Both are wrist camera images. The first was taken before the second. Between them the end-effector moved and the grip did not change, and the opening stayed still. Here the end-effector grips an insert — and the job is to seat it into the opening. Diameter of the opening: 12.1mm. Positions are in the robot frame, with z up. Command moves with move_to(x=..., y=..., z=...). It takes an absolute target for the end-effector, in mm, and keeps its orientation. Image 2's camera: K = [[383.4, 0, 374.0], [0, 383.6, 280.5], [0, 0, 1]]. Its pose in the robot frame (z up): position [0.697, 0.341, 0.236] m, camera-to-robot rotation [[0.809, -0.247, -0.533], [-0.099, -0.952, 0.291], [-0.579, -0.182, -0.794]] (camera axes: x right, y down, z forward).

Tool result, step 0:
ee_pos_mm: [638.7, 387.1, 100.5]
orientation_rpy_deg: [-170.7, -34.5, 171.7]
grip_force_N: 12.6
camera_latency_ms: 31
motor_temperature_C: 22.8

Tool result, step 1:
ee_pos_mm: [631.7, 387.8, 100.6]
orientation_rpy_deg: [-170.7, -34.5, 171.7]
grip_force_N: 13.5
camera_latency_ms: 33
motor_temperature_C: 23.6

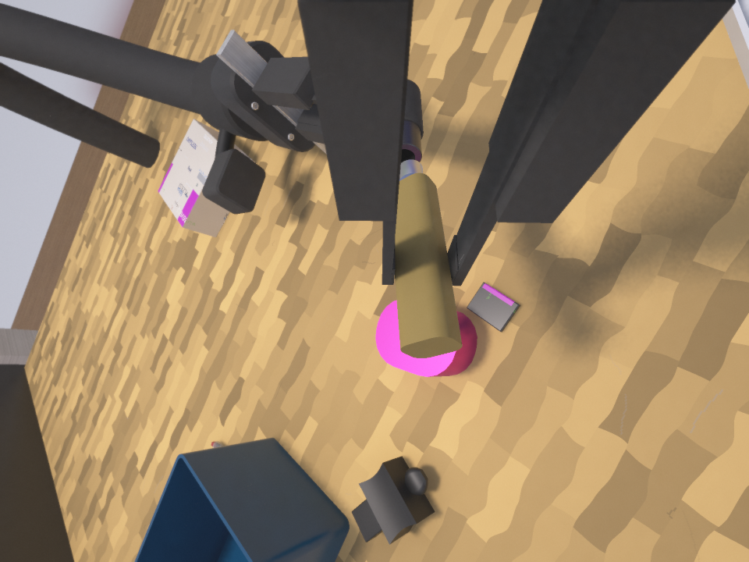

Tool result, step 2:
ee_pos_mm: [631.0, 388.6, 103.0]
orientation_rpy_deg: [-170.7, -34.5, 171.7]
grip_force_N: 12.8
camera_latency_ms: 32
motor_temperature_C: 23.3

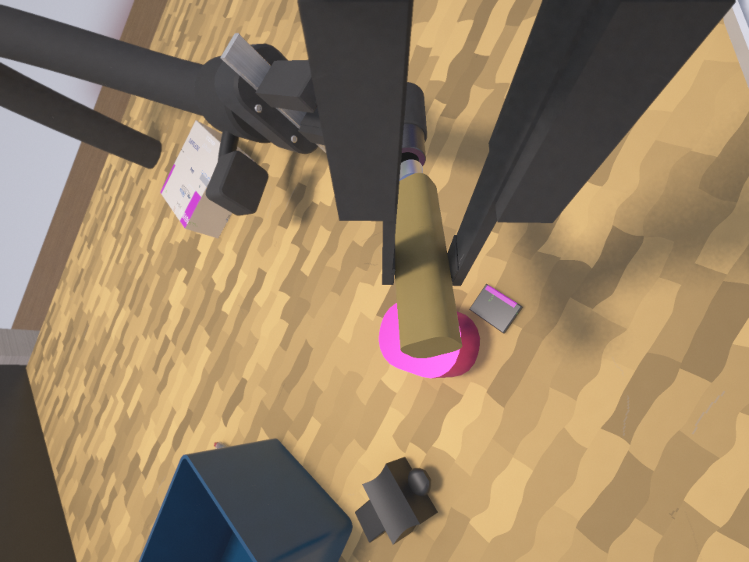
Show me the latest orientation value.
[-170.7, -34.5, 171.7]
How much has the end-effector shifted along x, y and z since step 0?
[-7.7, 1.5, 2.5]
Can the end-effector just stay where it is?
move_to(x=631.0, y=388.6, z=103.0)
